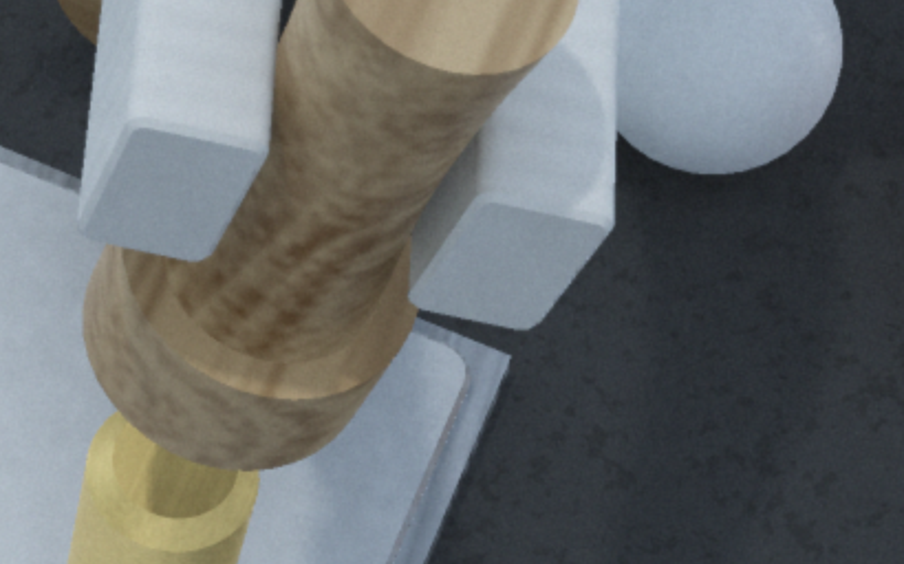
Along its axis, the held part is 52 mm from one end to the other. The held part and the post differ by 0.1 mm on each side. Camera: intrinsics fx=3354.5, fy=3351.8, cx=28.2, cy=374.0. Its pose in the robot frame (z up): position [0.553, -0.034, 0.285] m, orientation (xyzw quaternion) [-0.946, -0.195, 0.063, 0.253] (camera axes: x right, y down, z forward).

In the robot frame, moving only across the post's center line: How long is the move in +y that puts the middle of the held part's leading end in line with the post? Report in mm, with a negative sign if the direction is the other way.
-0.4
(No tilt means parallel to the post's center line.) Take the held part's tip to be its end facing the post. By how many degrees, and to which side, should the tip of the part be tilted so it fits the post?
8.8° to the right
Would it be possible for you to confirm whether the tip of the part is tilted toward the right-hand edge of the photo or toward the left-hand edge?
It is tilted toward the left-hand edge.
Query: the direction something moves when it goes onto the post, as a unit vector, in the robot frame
[-0.10, 0.00, -1.00]
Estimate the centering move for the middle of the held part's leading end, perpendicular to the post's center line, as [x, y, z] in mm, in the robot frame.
[-1.5, -0.4, 0.1]
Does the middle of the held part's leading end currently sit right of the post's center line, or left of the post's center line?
right
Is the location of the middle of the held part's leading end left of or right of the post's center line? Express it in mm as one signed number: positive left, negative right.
-1.5
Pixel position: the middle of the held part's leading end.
[225, 337]
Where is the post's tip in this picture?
[175, 461]
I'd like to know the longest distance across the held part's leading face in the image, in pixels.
298 px
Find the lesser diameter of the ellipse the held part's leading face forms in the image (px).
251 px
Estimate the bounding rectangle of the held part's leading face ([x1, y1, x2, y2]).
[81, 208, 368, 471]
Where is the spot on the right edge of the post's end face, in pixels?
[236, 476]
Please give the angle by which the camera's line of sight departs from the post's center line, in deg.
27.2°
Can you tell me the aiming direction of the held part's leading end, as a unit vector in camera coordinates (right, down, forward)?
[-0.22, 0.45, 0.87]
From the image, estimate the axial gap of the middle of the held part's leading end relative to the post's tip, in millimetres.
21.7 mm
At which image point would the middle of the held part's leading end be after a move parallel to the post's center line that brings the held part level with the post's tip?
[194, 464]
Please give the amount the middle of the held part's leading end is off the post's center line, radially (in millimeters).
1.5 mm
